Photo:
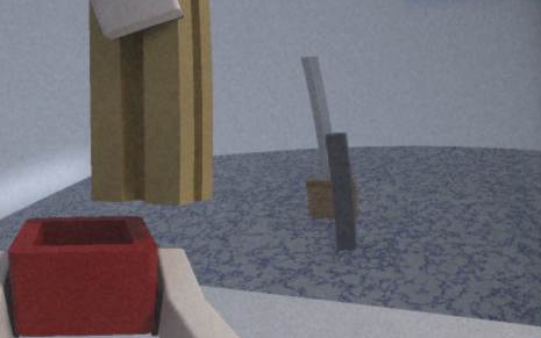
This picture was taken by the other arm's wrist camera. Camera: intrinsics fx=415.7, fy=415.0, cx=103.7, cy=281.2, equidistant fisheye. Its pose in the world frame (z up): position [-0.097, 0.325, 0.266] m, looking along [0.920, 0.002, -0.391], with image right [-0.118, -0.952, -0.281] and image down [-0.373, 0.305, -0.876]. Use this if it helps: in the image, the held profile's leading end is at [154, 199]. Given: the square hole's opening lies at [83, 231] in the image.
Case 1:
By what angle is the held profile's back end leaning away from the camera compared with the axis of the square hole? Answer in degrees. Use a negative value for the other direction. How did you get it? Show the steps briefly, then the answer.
If it were straight, the held profile would be seen about 79° from end-on
It's seen about 85° from end-on
Its back end leans 85 - 79 = 6° away from the camera, so its tip points towards the camera
So: 6

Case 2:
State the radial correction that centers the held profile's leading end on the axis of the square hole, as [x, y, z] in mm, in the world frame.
[0.9, 22.8, 6.6]

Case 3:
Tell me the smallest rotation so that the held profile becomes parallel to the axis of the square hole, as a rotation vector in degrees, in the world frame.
[0, -5, -2]

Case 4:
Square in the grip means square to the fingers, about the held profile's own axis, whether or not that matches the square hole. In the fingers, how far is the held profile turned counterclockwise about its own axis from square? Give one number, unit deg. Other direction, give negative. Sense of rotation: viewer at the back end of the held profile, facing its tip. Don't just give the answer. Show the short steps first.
Across its tip, its midline runs from [115, 197] to [197, 201]
Square in the fingers, that would run from [111, 198] to [200, 201]
So it's rolled about 15° clockwise
So: -15

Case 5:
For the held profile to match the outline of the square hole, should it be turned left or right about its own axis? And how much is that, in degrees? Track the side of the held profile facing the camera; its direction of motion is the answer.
35° right

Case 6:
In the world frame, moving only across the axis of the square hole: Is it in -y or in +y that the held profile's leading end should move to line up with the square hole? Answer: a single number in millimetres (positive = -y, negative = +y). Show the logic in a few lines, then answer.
Move right ≈ -23.6 mm, along [-0.15, -0.95, -0.27]
Move away from the camera ≈ -2.7 mm, along [0.99, -0.15, -0.04]
y: -23.6 × -0.95 + -2.7 × -0.15 = 22.8 mm
So: -22.8

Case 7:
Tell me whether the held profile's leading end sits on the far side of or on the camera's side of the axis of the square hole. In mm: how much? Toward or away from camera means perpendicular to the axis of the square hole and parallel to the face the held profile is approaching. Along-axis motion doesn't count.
2.7 mm to the far side

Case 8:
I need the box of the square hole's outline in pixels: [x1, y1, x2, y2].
[31, 220, 134, 246]

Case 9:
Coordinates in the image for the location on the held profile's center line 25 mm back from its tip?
[154, 123]

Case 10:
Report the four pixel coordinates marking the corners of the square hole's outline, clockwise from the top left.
[42, 221], [125, 220], [134, 244], [31, 246]

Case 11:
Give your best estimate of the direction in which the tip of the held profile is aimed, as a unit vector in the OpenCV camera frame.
[0.01, 0.96, 0.28]

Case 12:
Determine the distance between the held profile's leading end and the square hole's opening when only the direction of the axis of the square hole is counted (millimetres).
10.5

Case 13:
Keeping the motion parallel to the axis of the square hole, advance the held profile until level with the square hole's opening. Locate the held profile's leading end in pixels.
[154, 229]

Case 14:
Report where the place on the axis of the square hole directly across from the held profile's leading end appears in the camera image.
[82, 200]

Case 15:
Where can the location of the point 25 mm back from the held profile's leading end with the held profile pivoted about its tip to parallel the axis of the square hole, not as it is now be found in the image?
[156, 123]
